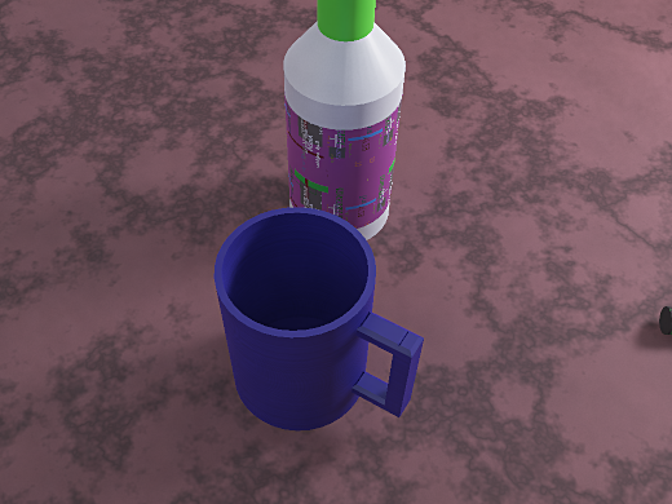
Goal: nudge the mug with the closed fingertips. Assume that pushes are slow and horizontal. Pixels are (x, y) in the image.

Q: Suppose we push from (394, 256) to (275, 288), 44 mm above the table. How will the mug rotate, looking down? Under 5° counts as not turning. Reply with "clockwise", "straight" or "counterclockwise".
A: counterclockwise
